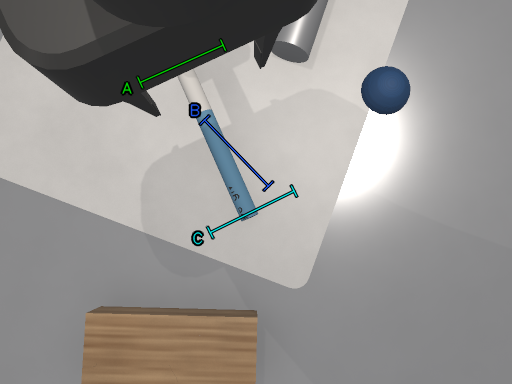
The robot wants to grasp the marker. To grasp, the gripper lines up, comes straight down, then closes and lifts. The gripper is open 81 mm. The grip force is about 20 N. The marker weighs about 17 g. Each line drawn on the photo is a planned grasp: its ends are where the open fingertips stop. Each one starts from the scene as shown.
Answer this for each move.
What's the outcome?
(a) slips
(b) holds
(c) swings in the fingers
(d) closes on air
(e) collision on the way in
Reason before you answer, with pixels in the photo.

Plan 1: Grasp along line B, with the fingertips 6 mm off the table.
Open fingertips: (204, 120) and (268, 186)
Way in: a finger hits the marker at (204, 115).
Answer: e

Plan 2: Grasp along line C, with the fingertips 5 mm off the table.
Open fingertips: (210, 232) and (294, 191)
Way in: clear.
The fingers overlap it by 11 mm from their tips.
Width at the pads: 15 mm
Once gripped, the pads press on it head-on.
Weight: about 17 g
Center of mass: (217, 144), 67 mm horizontally from the middle of where it's gripped
The pads can hold that.
Answer: b
